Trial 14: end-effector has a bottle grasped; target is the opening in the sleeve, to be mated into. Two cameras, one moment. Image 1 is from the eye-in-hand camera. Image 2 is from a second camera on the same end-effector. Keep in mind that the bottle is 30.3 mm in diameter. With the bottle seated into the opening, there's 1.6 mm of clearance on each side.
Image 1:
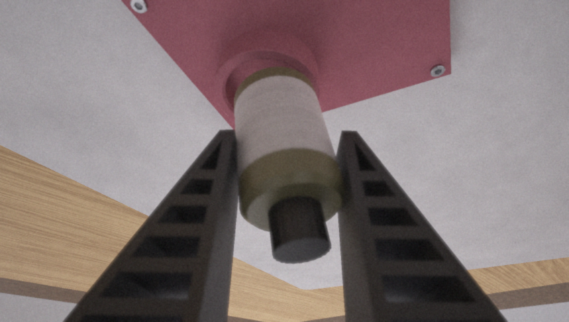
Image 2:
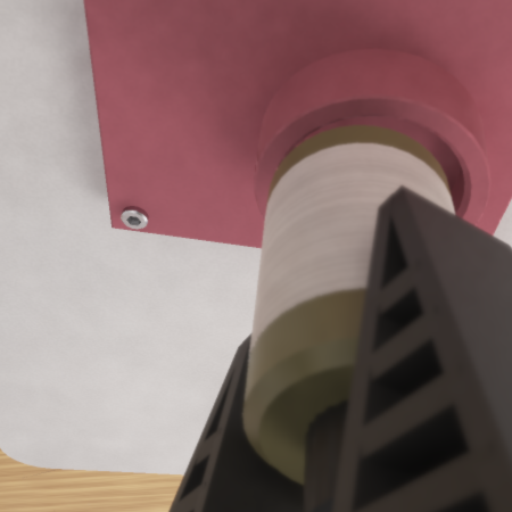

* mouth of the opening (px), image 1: x=266, y=95
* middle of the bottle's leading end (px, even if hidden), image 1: x=274, y=98
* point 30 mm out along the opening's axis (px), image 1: x=262, y=155
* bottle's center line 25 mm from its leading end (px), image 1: x=283, y=147
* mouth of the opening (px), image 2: x=371, y=196
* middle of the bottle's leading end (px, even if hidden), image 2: x=358, y=201
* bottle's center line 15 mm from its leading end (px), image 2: x=361, y=257
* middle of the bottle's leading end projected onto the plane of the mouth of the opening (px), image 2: x=359, y=170
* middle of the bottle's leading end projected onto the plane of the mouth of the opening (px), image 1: x=275, y=85
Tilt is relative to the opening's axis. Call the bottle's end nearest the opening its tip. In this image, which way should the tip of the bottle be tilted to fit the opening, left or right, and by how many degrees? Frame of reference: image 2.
Right, 2.0 degrees
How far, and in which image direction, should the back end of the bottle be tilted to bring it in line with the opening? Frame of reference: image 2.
2.0° to the left
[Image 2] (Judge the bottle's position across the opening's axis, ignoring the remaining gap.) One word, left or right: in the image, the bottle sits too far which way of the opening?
left
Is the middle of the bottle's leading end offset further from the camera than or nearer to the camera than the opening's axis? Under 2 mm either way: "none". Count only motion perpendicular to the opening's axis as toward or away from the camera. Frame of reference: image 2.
nearer
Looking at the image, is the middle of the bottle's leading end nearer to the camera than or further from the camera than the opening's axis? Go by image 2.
nearer
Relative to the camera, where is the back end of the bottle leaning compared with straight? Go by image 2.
Toward the camera
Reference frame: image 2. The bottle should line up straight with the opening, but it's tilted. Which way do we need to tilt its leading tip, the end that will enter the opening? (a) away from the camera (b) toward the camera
b
